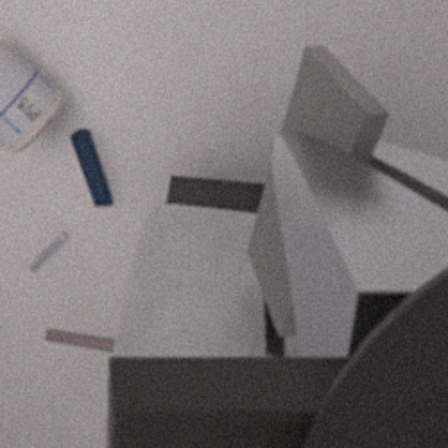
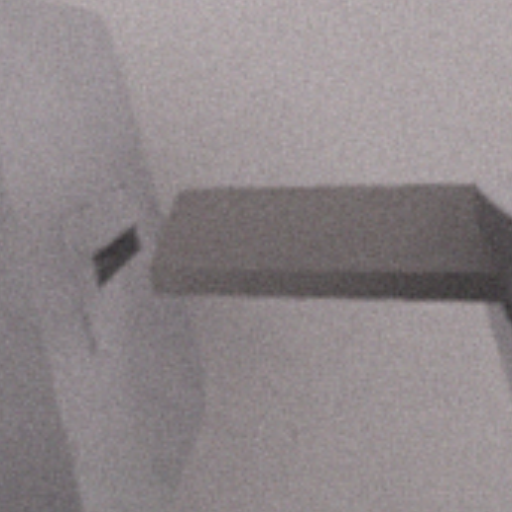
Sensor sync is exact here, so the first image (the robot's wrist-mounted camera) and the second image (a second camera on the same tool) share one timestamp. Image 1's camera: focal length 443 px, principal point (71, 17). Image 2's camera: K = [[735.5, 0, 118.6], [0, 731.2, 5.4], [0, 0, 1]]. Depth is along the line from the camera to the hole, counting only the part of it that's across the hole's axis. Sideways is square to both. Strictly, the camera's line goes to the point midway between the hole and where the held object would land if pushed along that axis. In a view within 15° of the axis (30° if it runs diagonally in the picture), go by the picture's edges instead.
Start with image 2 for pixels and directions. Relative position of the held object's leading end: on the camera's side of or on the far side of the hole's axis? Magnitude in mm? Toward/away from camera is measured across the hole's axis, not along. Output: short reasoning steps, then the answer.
Image 2: leading end at (166, 236), hole at (119, 253)
Image 1: leading end at (269, 290), hole at (273, 311)
Let g be the gap along the axis, d the offset away from image 2's camera, and s the offset downward in image 2
s ≈ -0.9 mm
In image 2 it looks 7.2 mm out along the axis: 0.95 g + 0.32 d = 7.2
In image 1 it looks 4.4 mm out along the axis: 0.56 g + 0.82 d - 0.11 s = 4.4
Solving: g = 7.5 mm, d = 0.1 mm
=> 0.1 mm to the far side
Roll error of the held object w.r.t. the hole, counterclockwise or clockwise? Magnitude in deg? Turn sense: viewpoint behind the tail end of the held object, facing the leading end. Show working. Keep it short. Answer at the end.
Across its leading end, its midline runs from (164, 224) to (168, 248)
Matched to the hole, that would run from (165, 222) to (167, 250)
So it's rolled about 19° counterclockwise
=> 19° counterclockwise
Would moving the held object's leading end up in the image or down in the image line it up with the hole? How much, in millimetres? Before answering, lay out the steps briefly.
Leading end at (166, 236), hole at (119, 253)
Gap along the axis ≈ 7.6 mm
Pushed straight in, it lands at (118, 247)
Its miss has a component of 6.4 px up in the image
Scale that way ≈ 7.08 px/mm
Offset = 6.4 / 7.08 = 0.9 mm
=> 0.9 mm down
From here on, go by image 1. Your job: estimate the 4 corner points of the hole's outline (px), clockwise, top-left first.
(262, 271), (279, 274), (286, 358), (266, 353)
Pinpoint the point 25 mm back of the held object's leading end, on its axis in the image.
(291, 226)
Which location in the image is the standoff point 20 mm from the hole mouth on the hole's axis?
(271, 258)
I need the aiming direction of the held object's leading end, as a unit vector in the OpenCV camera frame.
[0.00, 0.89, 0.46]
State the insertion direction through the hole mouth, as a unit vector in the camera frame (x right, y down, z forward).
[0.19, 0.90, 0.38]
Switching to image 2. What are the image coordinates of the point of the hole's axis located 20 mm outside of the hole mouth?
(250, 224)
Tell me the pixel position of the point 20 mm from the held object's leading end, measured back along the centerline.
(307, 236)
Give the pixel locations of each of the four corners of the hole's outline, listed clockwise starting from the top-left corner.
(92, 257), (134, 223), (142, 250), (100, 290)
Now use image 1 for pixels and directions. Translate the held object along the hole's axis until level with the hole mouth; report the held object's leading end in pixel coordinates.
(269, 309)
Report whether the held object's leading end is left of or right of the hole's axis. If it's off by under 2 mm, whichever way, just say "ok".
ok
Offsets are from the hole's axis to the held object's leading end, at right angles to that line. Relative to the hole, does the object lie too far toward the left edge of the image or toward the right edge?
It lies too far toward the left edge.
